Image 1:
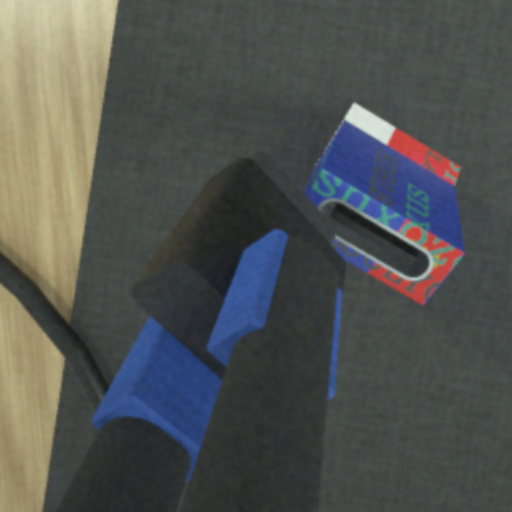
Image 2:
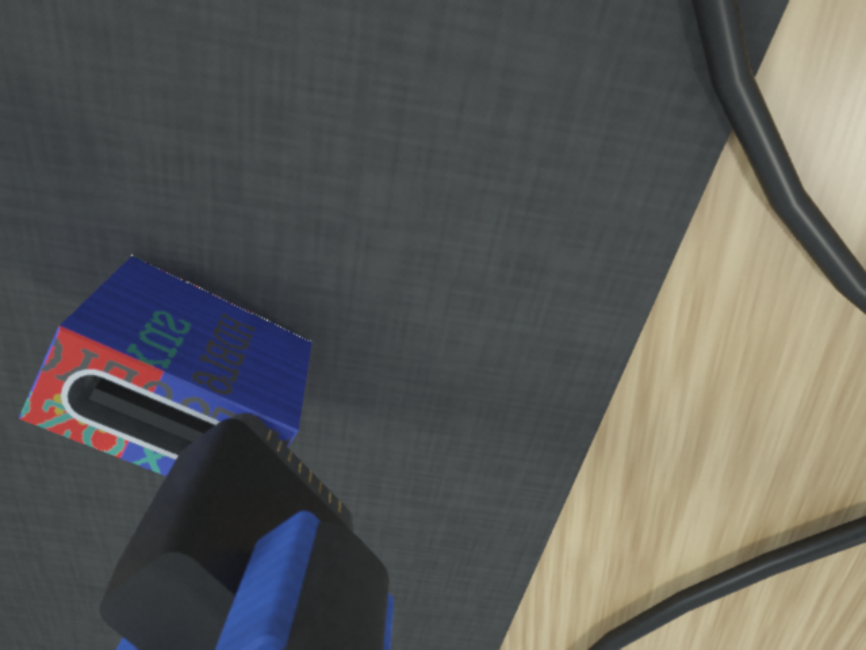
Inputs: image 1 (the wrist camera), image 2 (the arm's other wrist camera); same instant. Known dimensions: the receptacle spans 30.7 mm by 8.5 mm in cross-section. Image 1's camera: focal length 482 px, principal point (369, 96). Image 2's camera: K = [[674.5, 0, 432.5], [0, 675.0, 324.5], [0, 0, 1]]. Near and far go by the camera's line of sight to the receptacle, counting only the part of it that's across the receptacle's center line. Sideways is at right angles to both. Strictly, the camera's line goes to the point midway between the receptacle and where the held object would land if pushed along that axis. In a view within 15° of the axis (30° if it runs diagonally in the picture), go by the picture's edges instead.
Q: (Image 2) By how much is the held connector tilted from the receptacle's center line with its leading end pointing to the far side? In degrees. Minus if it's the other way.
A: 4
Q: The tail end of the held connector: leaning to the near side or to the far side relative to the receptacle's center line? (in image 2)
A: near side
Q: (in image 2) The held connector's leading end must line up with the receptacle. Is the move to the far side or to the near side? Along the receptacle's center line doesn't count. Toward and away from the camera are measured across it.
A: near side
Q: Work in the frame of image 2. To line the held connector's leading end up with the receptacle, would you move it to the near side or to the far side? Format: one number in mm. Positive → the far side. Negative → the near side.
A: -3.0
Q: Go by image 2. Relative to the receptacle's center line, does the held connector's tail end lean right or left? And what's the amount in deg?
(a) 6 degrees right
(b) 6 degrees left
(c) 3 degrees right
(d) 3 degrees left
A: d
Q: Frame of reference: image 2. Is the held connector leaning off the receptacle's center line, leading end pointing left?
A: no
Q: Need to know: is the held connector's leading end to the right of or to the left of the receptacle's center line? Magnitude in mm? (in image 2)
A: right, 22.8 mm
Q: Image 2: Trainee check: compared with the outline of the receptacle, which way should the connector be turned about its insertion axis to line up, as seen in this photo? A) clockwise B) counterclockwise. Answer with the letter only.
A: B
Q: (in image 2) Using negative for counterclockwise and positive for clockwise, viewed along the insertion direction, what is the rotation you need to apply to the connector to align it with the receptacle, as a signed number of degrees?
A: -22°
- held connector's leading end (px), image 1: (290, 198)
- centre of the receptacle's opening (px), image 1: (374, 240)
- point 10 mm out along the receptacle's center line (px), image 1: (370, 264)
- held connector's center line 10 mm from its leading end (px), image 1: (280, 223)
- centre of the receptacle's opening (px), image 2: (161, 425)
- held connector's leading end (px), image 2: (289, 478)
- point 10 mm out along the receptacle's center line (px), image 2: (144, 460)
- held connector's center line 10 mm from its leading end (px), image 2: (281, 510)
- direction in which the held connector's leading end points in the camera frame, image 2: [-0.08, -0.31, 0.95]
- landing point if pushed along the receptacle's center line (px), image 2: (289, 473)
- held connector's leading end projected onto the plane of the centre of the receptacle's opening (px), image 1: (292, 196)
